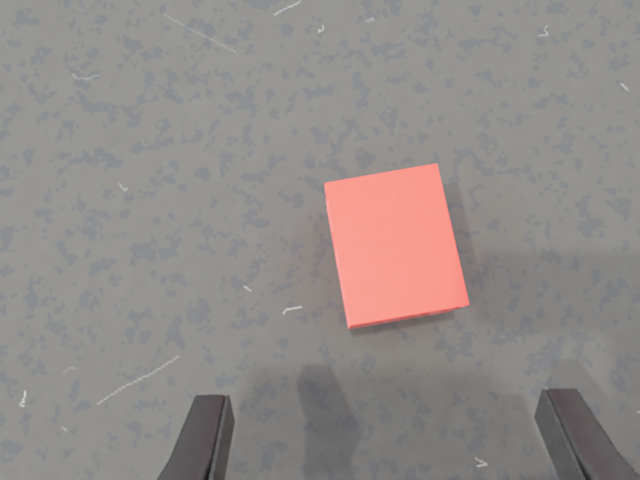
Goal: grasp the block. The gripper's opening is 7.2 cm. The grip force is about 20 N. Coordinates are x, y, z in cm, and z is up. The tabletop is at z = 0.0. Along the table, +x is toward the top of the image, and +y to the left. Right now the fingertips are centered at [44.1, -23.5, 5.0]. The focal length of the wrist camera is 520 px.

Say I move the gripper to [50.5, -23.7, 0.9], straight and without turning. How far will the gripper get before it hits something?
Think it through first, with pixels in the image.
Path of the gripper's tip: [383, 405] to [375, 196]
Height above the table: 5.0 cm to 0.9 cm
Nothing is in the way.
Answer: All the way

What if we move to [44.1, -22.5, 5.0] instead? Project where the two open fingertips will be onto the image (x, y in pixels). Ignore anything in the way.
[194, 408] and [498, 402]

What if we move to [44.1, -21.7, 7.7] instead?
[115, 423] and [497, 417]

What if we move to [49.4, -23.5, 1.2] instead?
[261, 226] and [479, 220]
